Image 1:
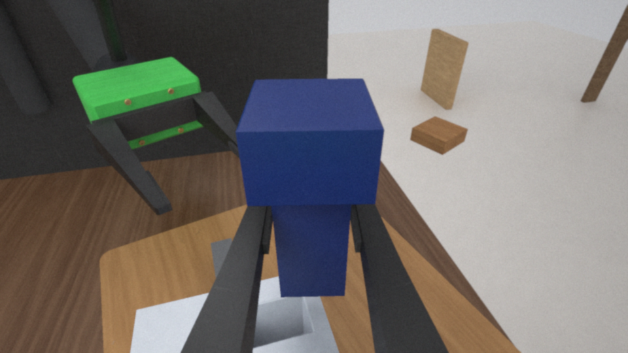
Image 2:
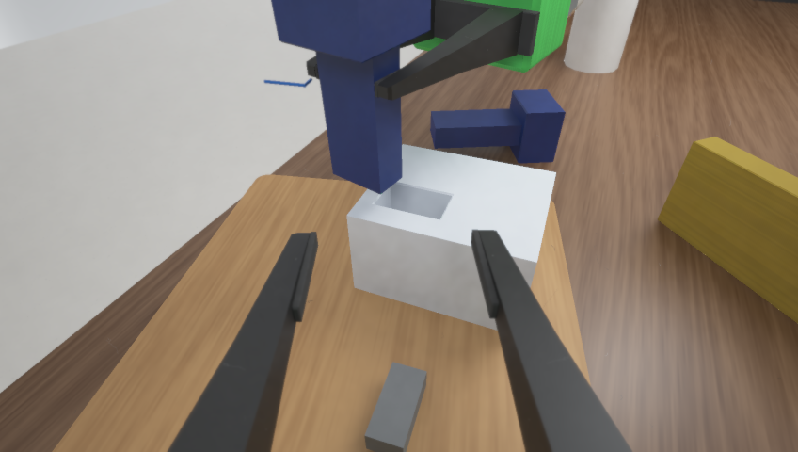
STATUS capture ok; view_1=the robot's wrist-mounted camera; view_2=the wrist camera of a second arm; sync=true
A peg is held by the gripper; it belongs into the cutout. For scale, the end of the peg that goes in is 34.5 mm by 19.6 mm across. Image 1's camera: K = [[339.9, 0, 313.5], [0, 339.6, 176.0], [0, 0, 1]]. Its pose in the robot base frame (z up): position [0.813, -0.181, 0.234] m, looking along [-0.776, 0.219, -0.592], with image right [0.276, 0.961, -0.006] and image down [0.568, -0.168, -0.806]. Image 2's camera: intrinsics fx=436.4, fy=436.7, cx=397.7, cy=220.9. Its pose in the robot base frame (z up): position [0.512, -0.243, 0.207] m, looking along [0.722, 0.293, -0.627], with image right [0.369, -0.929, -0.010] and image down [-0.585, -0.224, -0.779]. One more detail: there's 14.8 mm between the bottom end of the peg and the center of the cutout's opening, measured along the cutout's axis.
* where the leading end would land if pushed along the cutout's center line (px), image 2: [368, 197]
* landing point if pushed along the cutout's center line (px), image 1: [312, 297]

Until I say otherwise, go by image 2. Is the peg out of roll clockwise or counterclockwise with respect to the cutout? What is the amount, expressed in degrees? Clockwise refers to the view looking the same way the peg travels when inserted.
clockwise, 15°

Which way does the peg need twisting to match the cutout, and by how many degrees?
Counterclockwise, 15°
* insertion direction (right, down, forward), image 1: [0.01, 0.81, 0.59]
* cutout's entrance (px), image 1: [273, 320]
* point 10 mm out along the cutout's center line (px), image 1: [271, 309]

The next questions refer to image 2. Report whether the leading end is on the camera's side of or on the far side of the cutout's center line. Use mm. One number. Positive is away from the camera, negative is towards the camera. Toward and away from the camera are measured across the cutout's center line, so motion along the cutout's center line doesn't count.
2.9

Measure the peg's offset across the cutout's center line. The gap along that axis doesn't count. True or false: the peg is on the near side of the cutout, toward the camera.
False

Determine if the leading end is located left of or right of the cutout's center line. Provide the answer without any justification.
left

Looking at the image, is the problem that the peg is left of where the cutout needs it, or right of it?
It's left of it.

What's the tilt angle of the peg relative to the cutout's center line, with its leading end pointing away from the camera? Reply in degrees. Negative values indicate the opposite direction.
1
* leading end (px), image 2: [367, 175]
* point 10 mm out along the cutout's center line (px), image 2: [413, 184]
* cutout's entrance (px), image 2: [413, 198]
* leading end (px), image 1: [312, 281]
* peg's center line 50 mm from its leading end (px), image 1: [311, 214]
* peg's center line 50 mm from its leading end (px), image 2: [360, 90]
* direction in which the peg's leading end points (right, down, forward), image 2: [0.02, 0.77, 0.64]
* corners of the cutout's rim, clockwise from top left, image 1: [235, 309], [301, 293], [313, 330], [239, 351]
